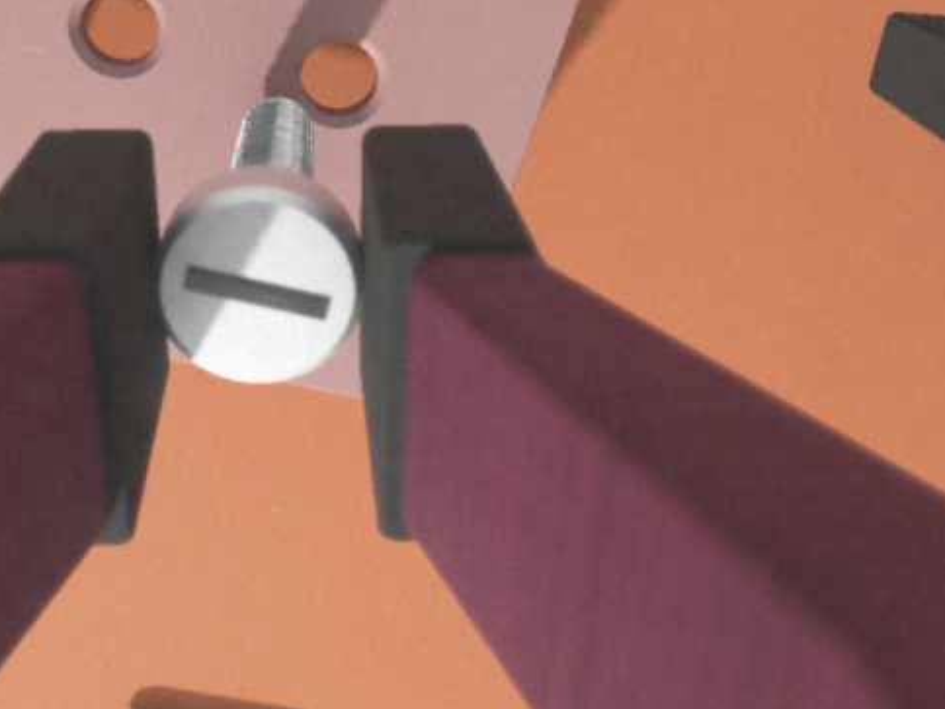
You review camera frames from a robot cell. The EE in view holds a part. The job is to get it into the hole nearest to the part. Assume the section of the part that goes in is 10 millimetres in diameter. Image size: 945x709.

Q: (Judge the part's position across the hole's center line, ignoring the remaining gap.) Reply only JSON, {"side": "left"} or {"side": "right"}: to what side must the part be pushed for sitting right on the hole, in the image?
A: {"side": "right"}
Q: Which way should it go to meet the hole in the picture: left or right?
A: Right
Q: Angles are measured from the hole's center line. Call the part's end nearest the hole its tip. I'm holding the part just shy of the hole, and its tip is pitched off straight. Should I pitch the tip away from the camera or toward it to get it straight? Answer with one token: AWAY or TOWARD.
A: TOWARD
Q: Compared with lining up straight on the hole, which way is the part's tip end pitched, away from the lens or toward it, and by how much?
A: Away from the lens, 3.2°
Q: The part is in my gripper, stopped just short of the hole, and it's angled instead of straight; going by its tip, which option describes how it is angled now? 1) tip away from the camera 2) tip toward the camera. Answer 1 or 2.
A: 1
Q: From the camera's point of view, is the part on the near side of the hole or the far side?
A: The far side.
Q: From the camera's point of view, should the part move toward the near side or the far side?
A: Toward the near side.
